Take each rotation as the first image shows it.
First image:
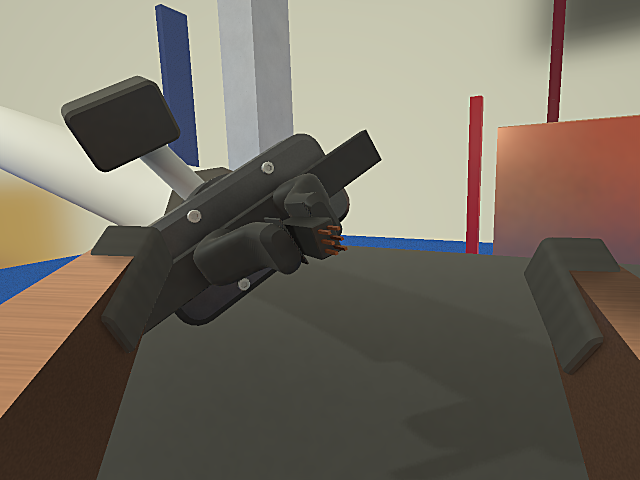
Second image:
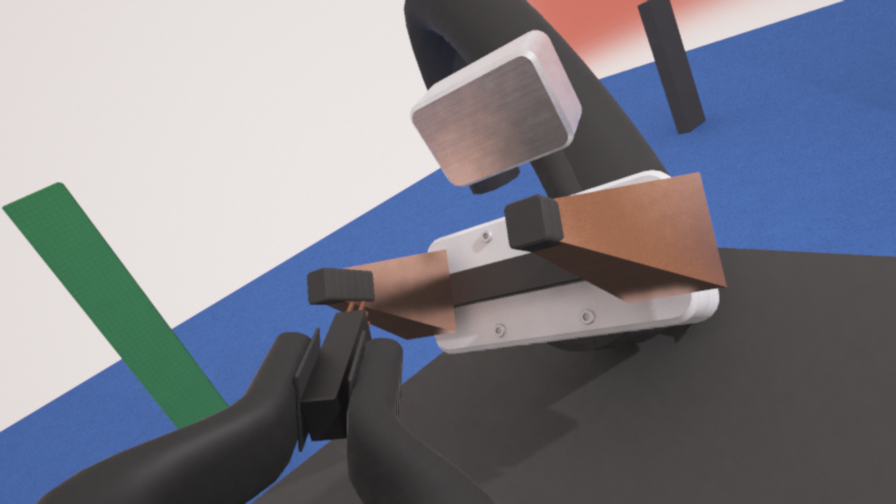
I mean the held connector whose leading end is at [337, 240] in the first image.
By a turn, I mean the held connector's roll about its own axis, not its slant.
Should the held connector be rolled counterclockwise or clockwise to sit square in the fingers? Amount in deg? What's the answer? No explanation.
Counterclockwise, 12°
